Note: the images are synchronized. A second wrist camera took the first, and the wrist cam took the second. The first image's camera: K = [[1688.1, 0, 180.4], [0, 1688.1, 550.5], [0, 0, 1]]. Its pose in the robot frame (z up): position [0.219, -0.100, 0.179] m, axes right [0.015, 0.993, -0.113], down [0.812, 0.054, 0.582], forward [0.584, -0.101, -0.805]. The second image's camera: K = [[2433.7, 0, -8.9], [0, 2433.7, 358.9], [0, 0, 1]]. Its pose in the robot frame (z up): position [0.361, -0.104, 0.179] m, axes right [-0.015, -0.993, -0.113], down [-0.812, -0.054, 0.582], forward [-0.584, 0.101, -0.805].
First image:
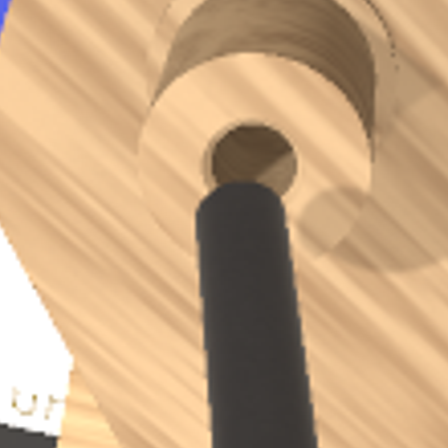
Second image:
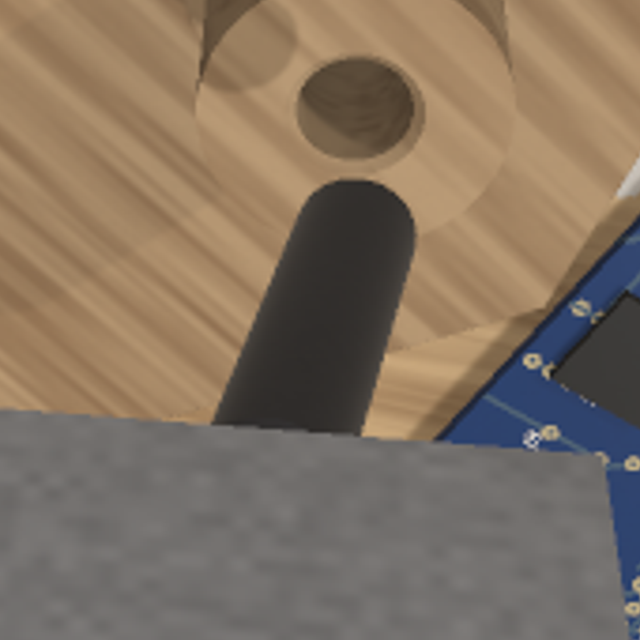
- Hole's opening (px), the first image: [253, 168]
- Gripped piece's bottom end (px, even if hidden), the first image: [239, 213]
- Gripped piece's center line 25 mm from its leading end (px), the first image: [261, 414]
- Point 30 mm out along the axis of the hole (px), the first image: [221, 327]
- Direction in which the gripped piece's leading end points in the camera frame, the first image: [-0.04, -0.72, 0.69]
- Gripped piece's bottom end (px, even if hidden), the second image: [357, 230]
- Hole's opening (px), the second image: [354, 115]
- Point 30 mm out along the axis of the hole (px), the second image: [358, 381]
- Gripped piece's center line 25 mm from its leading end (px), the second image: [297, 398]
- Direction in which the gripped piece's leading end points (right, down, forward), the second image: [0.26, -0.41, 0.88]
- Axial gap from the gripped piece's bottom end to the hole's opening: 12.3 mm
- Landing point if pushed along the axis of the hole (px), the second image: [355, 131]
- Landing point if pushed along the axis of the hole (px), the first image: [251, 155]
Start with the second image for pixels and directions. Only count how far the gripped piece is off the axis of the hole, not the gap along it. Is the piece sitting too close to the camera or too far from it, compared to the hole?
Too far
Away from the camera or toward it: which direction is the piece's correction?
Toward the camera.
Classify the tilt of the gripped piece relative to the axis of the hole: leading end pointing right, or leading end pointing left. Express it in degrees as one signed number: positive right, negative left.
8
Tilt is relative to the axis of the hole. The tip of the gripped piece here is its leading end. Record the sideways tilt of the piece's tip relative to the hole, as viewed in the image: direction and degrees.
Right, 8°
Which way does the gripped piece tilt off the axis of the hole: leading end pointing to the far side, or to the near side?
Far side
